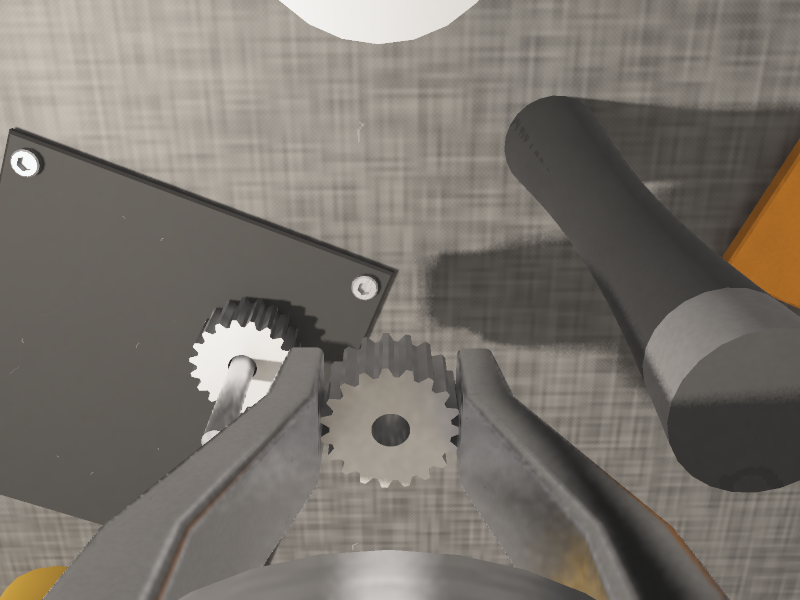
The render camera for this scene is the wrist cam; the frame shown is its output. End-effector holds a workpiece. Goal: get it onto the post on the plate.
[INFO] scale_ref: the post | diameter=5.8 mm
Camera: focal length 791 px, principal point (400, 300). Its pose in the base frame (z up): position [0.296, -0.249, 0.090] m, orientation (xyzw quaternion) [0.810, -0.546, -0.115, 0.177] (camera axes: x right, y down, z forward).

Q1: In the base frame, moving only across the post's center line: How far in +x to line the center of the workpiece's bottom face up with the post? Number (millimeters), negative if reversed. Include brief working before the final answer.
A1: Move right ≈ -31.4 mm, along [0.17, -0.98, 0.00]
Move away from the camera ≈ 20.7 mm, along [-0.98, -0.17, 0.00]
x: -31.4 × 0.17 + 20.7 × -0.98 = -25.6 mm
So: -25.6
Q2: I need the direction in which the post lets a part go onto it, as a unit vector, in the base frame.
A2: [0.00, 0.00, -1.00]
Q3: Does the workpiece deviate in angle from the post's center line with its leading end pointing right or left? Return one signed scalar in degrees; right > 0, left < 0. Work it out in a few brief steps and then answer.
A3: Leading end at (390, 390)
10 mm back along its center line: (390, 420)
If it were straight, that would be at (390, 419)
The difference has a component of 0.1 px right
At about 5.57 px/mm, that's 0.1 / 5.57 = 0.0 mm
Its rear end leans asin(0.0 / 10) = 0° that way
So: 0
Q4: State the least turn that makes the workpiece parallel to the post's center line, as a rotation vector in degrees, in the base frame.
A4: [0, 0, 0]
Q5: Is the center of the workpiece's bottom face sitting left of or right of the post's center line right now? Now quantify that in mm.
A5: Right, 31.4 mm
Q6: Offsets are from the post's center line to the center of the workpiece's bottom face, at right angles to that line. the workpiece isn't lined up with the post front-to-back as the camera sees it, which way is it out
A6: forward, toward the camera
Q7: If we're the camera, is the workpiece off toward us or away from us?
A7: toward us
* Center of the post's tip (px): (214, 445)
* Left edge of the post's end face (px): (205, 444)
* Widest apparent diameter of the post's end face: 18 px
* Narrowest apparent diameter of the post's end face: 15 px
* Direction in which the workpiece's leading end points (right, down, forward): [-0.01, -0.41, 0.91]
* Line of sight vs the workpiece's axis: 31 degrees
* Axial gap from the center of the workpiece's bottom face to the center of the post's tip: 1.9 mm
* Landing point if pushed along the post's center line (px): (390, 385)
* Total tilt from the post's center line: 0 degrees
